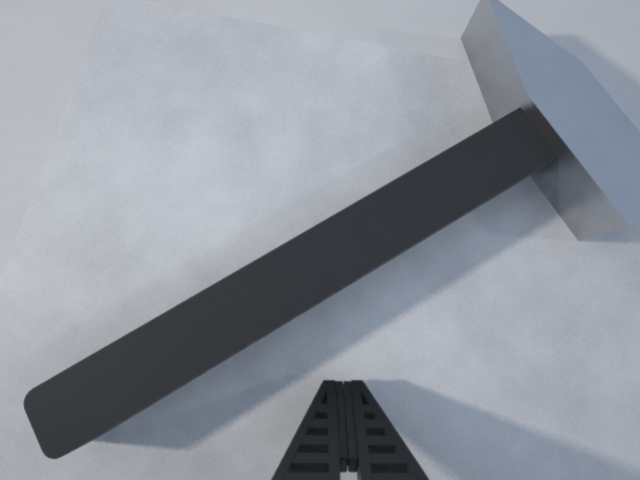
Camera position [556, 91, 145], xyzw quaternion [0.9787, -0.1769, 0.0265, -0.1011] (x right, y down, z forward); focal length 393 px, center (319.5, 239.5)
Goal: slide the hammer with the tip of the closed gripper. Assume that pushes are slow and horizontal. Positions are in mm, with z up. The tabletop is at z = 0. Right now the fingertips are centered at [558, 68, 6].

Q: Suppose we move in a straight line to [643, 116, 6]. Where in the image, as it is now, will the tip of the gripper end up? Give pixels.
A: [507, 174]

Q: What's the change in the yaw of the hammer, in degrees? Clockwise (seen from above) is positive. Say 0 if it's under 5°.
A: 14
